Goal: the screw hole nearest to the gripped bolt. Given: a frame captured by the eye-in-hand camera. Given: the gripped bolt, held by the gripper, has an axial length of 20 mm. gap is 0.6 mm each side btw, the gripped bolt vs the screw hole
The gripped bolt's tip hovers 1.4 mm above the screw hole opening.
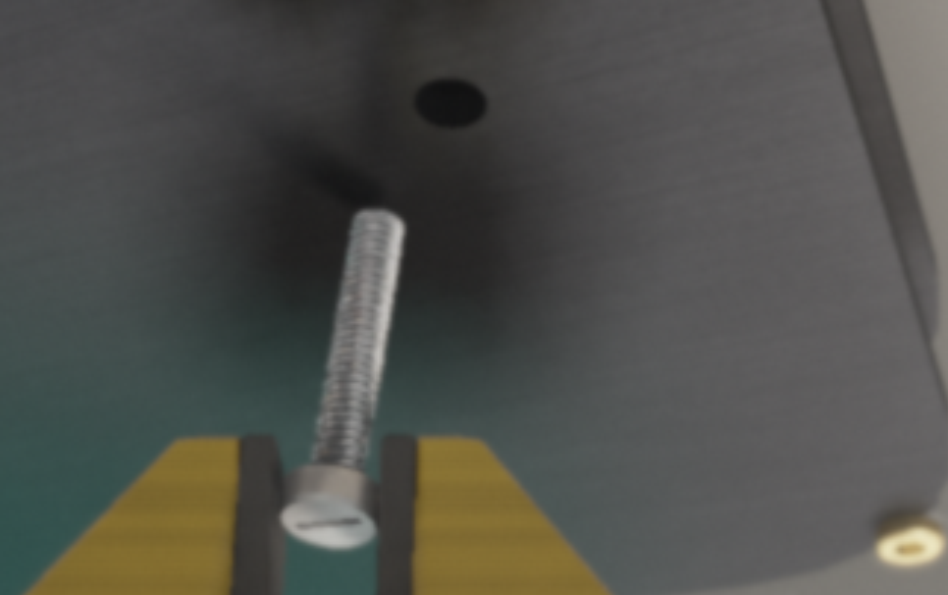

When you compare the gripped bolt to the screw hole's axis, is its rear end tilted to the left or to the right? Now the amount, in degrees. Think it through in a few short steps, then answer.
Tip at (378, 224)
20 mm back along its center line: (329, 519)
If it were straight, that would be at (356, 521)
The difference has a component of 27.5 px to the left
At about 18.5 px/mm, that's 27.5 / 18.5 = 1.5 mm
Its rear end leans asin(1.5 / 20) = 4° that way, so its tip points to the right
=> Left, 4 deg
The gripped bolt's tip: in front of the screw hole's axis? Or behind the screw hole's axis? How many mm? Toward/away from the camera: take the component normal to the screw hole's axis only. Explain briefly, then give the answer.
Tip at (378, 224), screw hole at (450, 103)
Gap along the axis ≈ 1.4 mm
Pushed straight in, it lands at (379, 205)
Its miss has a component of 107.0 px away from the viewer
Scale that way ≈ 11.48 px/mm
Offset = 107.0 / 11.48 = 9.3 mm
=> Behind, 9.3 mm
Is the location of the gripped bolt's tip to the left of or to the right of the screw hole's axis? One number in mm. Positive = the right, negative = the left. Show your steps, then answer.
Tip at (378, 224), screw hole at (450, 103)
Gap along the axis ≈ 1.4 mm
Pushed straight in, it lands at (379, 205)
Its miss has a component of 64.2 px to the left
Scale that way ≈ 17.51 px/mm
Offset = 64.2 / 17.51 = 3.7 mm
=> -3.7
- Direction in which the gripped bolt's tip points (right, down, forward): [0.11, -0.89, 0.44]
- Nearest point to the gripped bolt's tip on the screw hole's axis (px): (449, 123)
